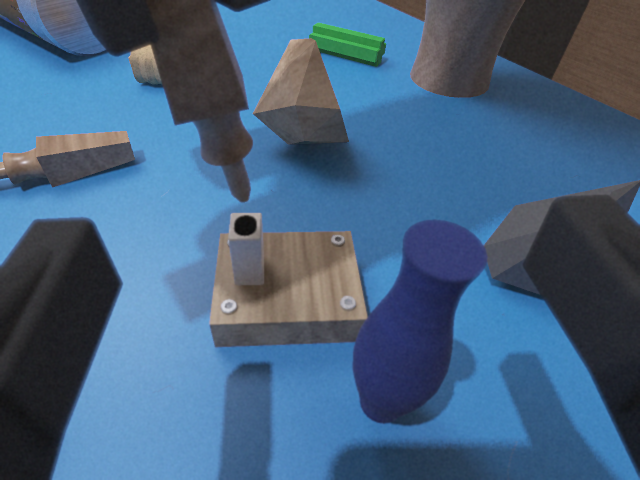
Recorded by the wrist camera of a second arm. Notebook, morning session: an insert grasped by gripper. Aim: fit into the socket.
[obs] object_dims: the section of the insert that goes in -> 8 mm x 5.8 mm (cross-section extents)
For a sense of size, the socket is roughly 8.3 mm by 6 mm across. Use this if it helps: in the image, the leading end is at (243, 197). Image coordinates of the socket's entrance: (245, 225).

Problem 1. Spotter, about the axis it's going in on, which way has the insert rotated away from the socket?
Counterclockwise
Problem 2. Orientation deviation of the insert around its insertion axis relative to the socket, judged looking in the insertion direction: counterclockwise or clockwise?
counterclockwise
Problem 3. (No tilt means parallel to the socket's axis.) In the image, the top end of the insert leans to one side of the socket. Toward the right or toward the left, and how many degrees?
Toward the left, 10°
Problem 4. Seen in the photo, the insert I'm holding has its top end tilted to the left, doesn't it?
Yes
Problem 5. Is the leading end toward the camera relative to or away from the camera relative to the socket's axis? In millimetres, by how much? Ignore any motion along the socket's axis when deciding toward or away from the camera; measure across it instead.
away, 3 mm
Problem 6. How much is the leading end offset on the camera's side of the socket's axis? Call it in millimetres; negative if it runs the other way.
-3
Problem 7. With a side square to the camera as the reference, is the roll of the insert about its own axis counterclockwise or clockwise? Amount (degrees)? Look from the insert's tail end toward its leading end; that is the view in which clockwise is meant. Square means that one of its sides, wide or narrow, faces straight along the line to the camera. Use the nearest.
clockwise, 7°
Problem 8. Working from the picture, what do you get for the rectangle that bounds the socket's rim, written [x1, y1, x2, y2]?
[235, 215, 255, 235]
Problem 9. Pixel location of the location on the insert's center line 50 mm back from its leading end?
(181, 9)
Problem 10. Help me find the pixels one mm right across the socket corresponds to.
3.4
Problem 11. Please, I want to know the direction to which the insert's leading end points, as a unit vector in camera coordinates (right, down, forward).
[0.13, 0.67, 0.73]
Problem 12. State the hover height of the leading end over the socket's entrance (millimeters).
8 mm
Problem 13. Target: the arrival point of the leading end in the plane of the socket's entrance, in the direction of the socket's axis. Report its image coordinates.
(245, 218)
